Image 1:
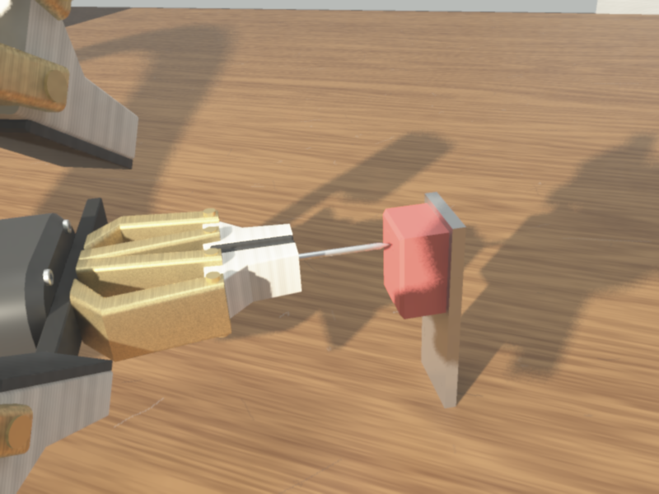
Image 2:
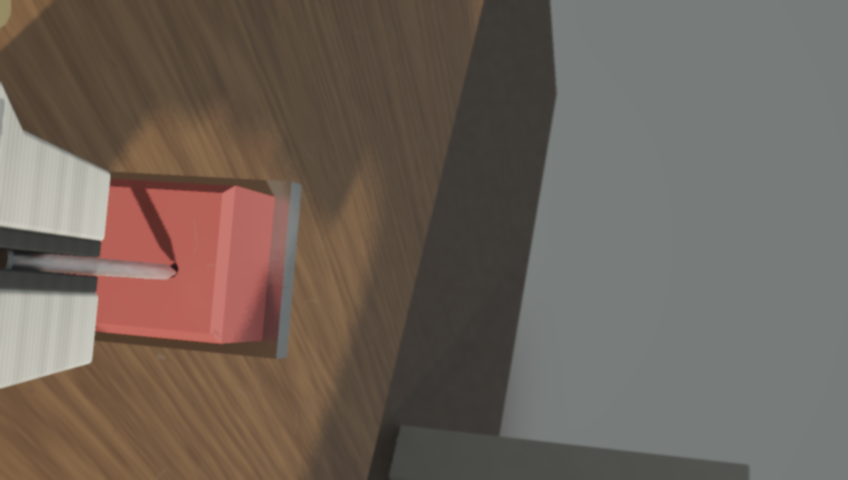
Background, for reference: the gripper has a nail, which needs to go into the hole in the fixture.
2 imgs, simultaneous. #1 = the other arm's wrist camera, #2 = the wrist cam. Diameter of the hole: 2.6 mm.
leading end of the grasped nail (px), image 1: (389, 244)
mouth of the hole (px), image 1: (392, 247)
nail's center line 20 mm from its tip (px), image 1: (334, 252)
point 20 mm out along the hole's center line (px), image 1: (337, 255)
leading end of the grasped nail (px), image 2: (175, 272)
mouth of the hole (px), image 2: (170, 269)
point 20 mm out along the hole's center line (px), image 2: (99, 263)
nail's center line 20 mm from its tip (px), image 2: (104, 267)
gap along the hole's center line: 1.3 mm
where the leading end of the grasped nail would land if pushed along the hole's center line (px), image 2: (179, 273)
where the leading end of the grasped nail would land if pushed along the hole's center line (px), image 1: (392, 243)
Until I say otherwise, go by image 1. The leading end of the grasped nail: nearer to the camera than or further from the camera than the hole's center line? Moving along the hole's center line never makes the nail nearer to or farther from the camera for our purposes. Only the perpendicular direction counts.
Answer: nearer
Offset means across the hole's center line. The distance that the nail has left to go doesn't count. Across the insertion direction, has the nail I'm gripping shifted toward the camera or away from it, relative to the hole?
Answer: It has shifted toward the camera.
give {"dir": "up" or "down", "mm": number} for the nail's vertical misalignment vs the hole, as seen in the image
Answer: {"dir": "up", "mm": 1.1}
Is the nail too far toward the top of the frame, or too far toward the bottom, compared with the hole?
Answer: Too far toward the top
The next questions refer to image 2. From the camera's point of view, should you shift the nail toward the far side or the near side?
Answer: The far side
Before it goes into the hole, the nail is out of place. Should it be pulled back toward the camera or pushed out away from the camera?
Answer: Pushed out
